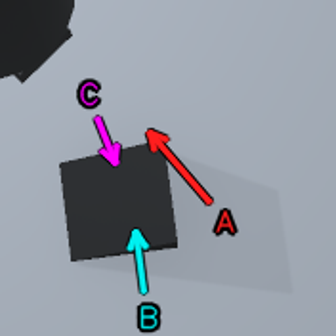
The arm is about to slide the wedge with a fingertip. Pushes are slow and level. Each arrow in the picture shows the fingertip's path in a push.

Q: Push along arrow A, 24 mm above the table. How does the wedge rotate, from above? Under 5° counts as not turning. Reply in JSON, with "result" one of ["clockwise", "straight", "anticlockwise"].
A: {"result": "anticlockwise"}
